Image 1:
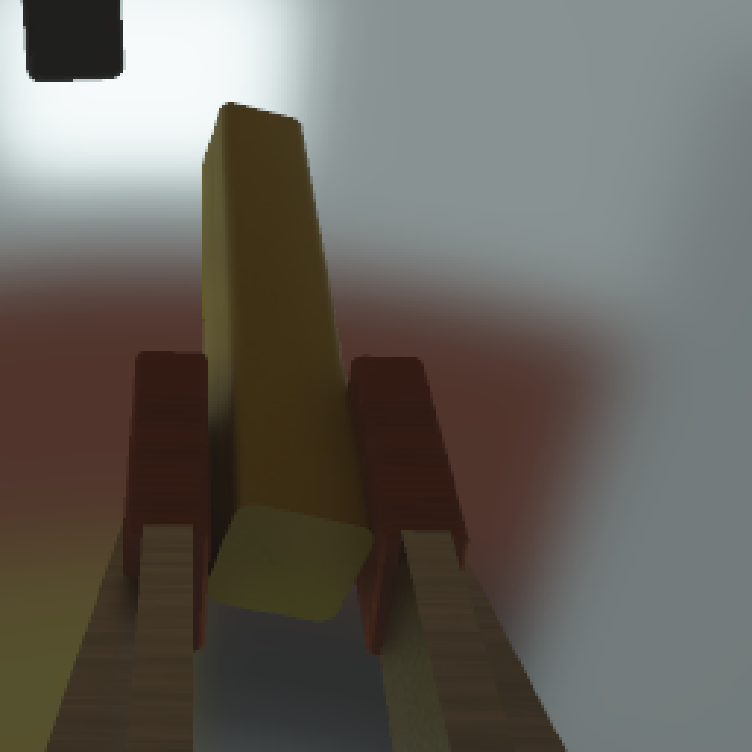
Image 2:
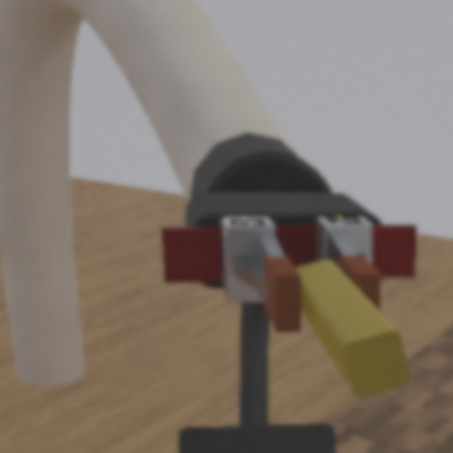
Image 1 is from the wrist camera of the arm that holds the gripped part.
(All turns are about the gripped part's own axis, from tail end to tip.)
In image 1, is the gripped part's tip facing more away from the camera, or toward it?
Away
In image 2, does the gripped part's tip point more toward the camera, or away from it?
Toward
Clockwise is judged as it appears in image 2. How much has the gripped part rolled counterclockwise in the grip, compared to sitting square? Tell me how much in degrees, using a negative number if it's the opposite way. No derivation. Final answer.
14
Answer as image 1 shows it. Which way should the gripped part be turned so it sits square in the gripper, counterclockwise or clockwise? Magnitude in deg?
Counterclockwise, 14°
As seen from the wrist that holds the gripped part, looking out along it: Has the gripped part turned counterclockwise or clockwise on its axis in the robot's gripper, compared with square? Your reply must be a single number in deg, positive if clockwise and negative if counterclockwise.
14
